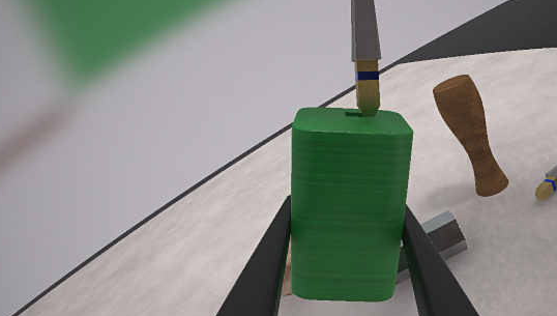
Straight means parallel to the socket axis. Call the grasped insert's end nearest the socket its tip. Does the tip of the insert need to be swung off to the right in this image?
No.
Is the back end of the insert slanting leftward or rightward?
It slants leftward.
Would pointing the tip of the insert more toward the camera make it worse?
Yes
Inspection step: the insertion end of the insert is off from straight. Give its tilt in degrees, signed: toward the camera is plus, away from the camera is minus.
7°
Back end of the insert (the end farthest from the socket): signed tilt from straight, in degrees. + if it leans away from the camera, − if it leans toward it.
7°
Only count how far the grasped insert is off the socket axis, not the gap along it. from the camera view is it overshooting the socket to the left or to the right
to the right
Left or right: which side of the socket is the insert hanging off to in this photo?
right
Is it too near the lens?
Yes
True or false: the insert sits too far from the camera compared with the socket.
False
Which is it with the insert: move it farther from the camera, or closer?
Move it farther from the camera, 3.8 mm.
